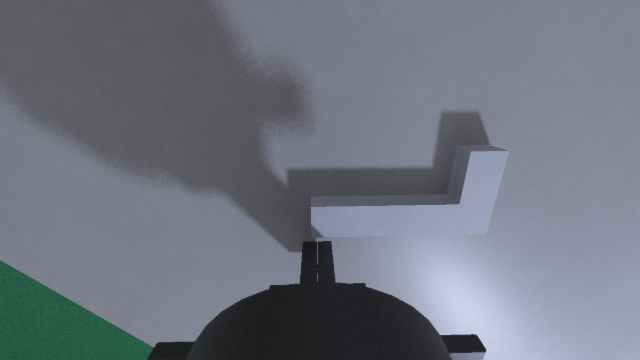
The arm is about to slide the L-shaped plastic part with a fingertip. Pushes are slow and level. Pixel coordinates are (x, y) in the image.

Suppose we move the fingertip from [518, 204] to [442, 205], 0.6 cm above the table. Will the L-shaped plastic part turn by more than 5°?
No
